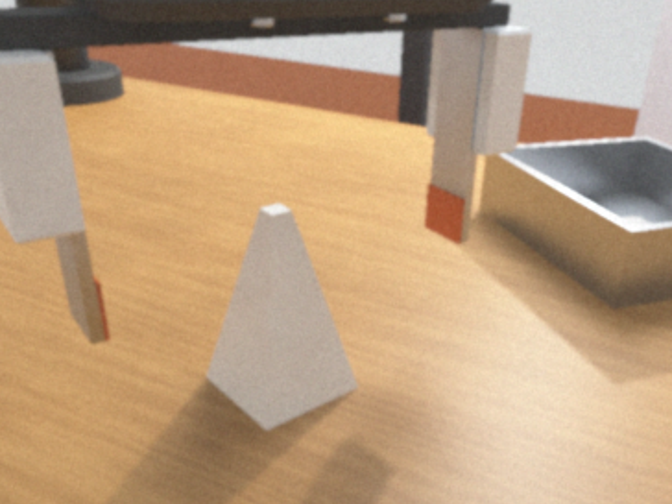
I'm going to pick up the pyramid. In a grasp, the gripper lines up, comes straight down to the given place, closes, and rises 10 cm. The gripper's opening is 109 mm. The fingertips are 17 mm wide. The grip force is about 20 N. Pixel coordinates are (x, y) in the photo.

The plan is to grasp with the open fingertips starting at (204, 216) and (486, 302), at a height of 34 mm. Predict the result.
The fingers miss it, and close on air.
